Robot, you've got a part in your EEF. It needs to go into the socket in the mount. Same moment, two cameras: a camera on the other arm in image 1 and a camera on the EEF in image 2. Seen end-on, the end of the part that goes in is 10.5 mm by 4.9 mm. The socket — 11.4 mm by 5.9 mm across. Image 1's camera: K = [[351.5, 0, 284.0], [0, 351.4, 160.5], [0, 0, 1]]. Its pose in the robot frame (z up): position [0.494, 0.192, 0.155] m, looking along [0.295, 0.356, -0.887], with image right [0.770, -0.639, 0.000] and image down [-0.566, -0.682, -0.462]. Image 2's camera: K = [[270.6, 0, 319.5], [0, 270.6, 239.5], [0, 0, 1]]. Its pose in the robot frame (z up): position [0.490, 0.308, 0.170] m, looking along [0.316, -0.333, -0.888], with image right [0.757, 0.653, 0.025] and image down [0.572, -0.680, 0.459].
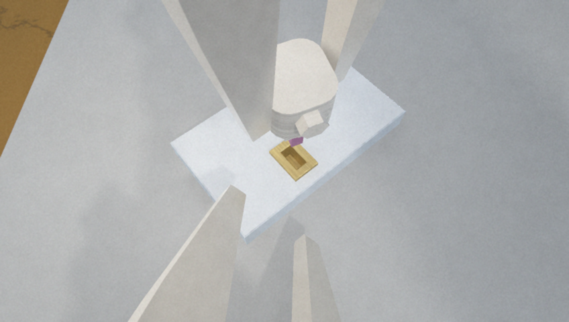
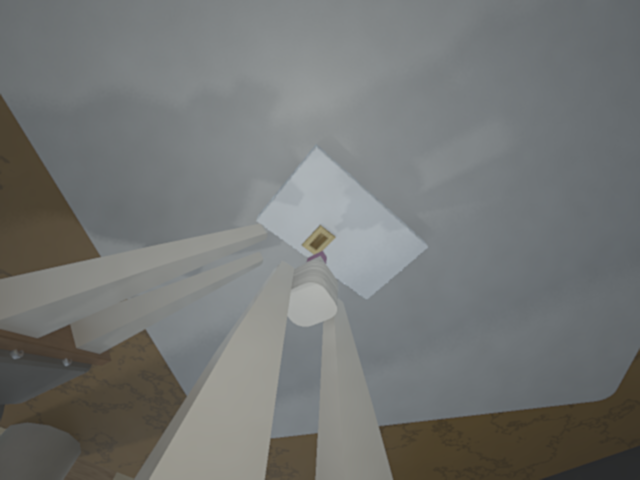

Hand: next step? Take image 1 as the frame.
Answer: Tilt the part's back end 7° away from the camera, pivoting on its tip. Roll it 18° counterclockwise, as seen from its back end. Shift the part 1.0 mm right and 0.9 mm away from the camera. Then guide it straight in.
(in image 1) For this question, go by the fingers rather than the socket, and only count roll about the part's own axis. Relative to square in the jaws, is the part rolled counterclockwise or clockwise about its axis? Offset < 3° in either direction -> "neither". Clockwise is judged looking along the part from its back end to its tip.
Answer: clockwise
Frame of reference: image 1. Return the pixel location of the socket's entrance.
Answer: (293, 156)
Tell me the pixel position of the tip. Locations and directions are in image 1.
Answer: (292, 134)
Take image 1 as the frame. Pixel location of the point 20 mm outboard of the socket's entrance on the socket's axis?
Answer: (294, 133)
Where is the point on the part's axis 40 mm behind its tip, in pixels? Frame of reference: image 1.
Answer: (294, 77)
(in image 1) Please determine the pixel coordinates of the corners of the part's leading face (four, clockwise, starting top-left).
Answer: (282, 126), (292, 122), (302, 143), (291, 147)
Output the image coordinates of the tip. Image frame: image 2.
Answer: (317, 256)
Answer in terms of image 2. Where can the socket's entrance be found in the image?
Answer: (318, 242)
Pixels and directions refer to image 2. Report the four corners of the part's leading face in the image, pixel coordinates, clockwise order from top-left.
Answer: (308, 257), (322, 250), (326, 256), (312, 263)
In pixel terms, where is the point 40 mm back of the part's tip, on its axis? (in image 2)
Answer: (308, 303)
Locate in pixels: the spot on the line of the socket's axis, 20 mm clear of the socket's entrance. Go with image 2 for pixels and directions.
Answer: (319, 257)
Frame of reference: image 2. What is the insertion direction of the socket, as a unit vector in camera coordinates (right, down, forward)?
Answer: [-0.02, -0.46, 0.89]
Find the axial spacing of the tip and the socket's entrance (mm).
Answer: 20.3 mm
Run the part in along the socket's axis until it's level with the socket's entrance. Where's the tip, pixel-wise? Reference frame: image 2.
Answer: (316, 240)
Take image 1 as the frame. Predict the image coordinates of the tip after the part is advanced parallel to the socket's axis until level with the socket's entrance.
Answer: (291, 158)
